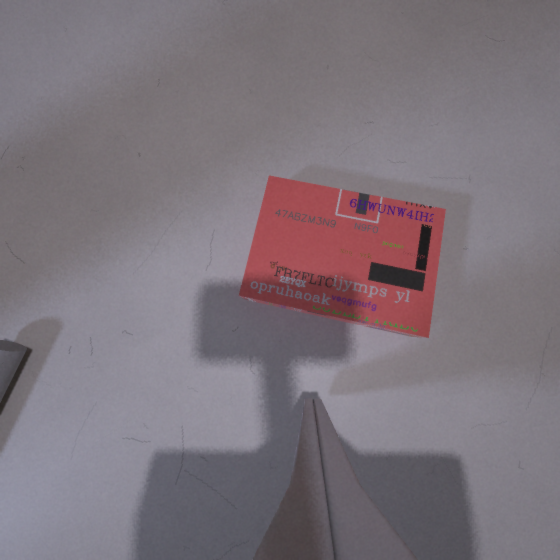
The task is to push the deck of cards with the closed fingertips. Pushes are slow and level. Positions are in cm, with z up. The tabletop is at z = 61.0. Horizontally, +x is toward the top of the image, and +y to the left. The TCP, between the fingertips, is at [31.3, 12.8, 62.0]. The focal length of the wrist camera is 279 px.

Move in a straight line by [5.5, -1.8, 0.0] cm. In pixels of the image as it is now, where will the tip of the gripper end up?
[348, 280]

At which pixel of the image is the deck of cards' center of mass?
[340, 256]

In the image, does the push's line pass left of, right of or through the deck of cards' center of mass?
Right of it

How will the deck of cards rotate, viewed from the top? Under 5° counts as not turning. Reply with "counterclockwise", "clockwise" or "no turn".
counterclockwise
